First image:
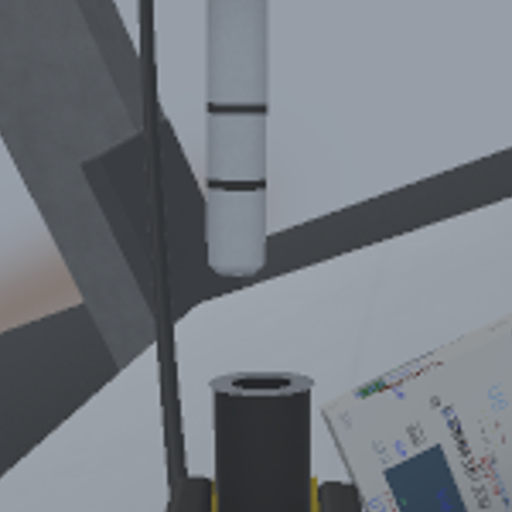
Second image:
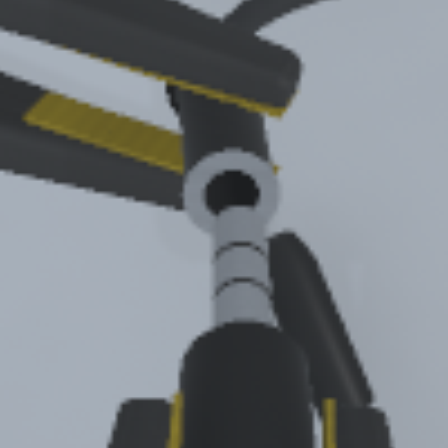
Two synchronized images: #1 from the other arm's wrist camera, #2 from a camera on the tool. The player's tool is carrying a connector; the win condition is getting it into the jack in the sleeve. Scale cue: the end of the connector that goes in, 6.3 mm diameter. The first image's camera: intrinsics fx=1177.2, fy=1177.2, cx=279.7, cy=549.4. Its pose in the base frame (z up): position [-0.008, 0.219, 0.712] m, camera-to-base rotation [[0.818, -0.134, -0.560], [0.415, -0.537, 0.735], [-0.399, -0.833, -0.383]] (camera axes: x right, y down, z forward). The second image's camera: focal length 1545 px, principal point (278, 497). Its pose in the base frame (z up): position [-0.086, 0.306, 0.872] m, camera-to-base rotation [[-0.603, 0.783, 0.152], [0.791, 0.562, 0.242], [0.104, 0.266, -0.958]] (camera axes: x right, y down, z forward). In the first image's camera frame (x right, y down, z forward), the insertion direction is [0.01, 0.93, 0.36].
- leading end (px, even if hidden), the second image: (239, 225)

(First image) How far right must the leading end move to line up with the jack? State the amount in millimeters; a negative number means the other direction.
3

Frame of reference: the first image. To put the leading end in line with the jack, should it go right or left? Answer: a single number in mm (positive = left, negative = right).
-3
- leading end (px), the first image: (236, 271)
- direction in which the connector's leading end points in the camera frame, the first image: [-0.02, 0.92, 0.40]
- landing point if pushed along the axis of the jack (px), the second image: (232, 175)
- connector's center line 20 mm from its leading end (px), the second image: (242, 320)

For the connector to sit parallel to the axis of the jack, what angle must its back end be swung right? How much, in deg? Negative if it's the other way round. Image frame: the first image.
-1
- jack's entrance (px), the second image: (231, 195)
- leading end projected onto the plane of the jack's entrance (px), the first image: (238, 384)
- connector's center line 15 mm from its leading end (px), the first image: (236, 127)
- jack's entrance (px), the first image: (262, 383)
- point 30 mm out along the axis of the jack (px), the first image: (258, 103)

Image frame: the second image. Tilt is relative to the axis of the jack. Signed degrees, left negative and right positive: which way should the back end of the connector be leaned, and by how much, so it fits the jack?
+3°

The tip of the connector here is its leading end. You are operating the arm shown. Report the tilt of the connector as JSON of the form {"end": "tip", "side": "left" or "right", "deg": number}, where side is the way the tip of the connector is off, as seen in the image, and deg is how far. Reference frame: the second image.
{"end": "tip", "side": "right", "deg": 3}
